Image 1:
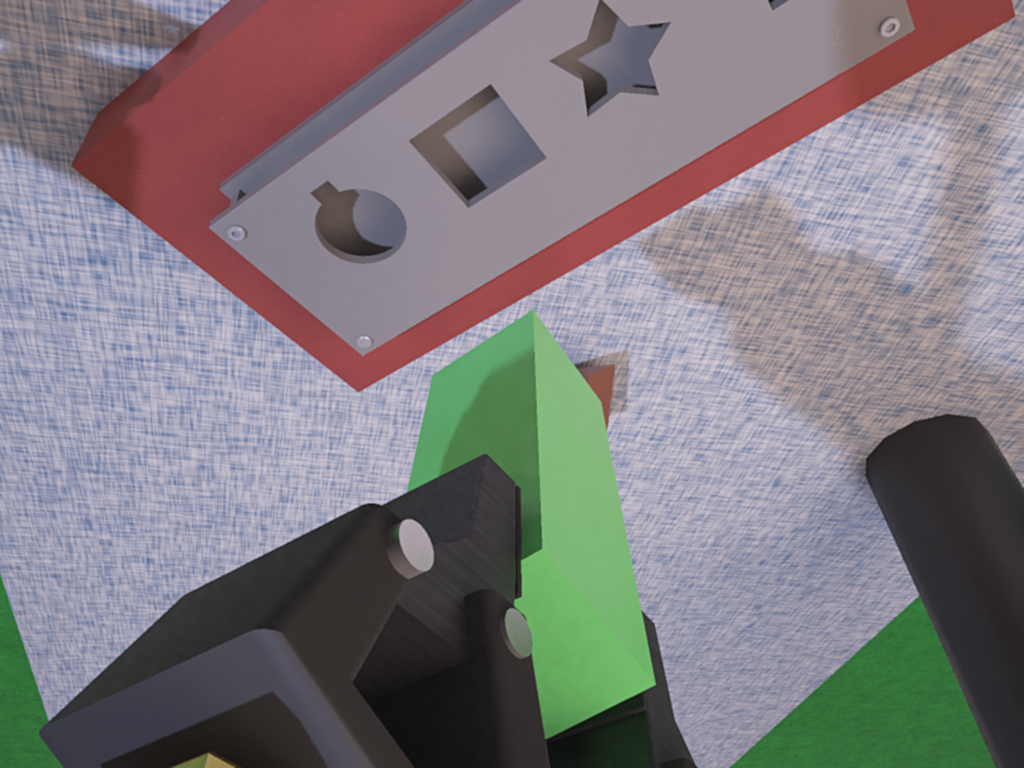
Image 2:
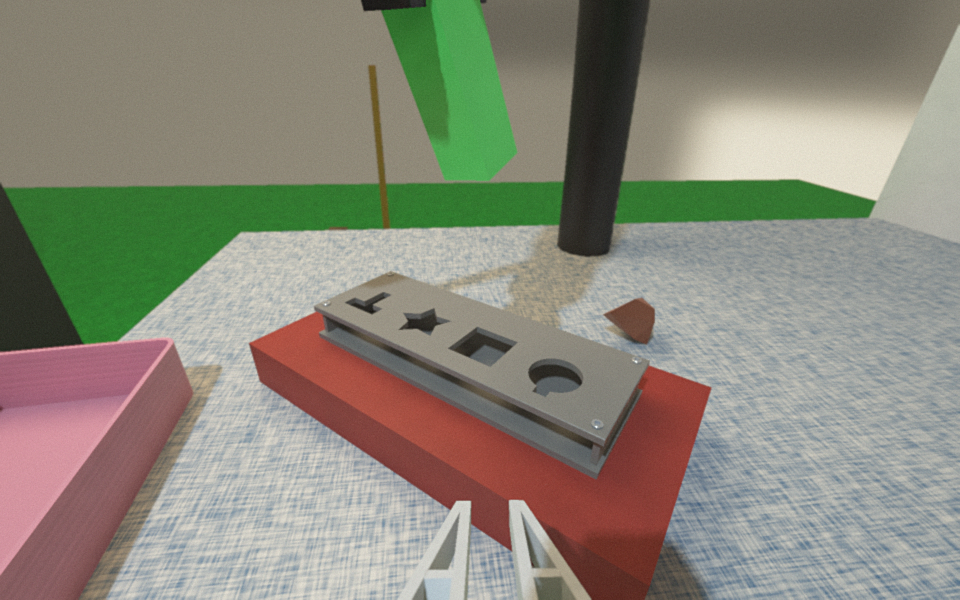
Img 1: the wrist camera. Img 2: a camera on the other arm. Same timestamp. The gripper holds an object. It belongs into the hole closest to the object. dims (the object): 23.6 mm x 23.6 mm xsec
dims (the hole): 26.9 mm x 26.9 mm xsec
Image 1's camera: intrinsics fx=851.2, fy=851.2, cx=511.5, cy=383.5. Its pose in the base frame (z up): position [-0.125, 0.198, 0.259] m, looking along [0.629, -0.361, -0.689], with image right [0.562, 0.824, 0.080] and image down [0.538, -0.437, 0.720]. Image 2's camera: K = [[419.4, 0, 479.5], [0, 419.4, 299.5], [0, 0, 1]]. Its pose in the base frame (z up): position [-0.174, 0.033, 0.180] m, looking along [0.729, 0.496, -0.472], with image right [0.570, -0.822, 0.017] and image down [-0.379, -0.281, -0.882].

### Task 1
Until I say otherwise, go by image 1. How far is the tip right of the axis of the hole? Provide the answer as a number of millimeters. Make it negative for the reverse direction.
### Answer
2.8
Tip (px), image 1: (517, 388)
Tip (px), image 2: (481, 166)
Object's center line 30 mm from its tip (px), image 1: (516, 467)

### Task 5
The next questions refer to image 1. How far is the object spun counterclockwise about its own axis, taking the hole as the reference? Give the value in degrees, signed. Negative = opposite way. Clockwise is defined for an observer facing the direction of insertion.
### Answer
0

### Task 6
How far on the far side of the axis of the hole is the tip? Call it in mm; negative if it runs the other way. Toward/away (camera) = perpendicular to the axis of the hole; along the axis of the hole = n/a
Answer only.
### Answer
-1.9

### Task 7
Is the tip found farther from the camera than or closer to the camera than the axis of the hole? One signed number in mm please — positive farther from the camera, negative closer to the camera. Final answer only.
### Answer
-1.9
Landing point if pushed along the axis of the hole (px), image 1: (488, 142)
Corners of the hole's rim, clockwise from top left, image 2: (447, 348), (477, 326), (518, 342), (490, 367)

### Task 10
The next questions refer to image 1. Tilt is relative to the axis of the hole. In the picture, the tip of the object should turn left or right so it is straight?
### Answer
left

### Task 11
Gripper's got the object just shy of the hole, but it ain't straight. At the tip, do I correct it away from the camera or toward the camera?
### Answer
Toward

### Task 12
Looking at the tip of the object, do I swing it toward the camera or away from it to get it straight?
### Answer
Toward
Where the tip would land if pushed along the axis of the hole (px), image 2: (477, 343)
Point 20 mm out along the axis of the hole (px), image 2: (484, 312)
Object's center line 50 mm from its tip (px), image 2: (440, 37)
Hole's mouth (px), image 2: (483, 345)
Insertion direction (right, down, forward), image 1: [-0.08, -0.72, 0.69]
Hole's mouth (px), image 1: (478, 149)
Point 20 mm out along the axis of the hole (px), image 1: (483, 191)

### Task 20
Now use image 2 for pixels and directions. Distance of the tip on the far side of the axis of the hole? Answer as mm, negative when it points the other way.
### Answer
1.7
